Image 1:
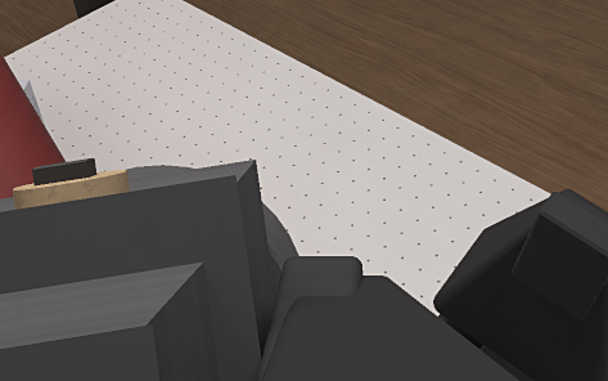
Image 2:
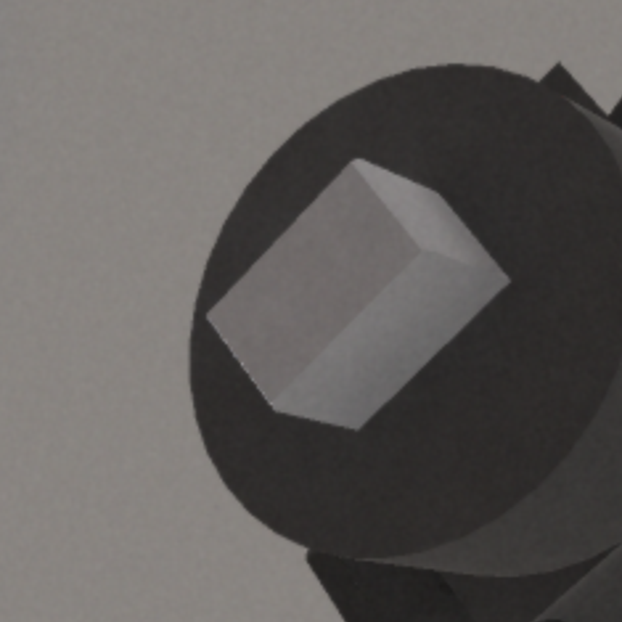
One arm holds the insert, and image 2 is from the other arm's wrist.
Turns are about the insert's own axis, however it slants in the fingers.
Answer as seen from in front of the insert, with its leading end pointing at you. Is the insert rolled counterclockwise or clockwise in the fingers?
clockwise

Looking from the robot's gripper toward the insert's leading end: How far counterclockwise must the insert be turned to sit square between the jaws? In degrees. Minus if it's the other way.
-8

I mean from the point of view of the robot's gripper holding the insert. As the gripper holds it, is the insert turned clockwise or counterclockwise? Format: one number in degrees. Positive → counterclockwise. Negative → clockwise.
+8

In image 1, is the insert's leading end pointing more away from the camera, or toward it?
away

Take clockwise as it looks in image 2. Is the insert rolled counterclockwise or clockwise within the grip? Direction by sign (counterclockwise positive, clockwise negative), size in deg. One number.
-8
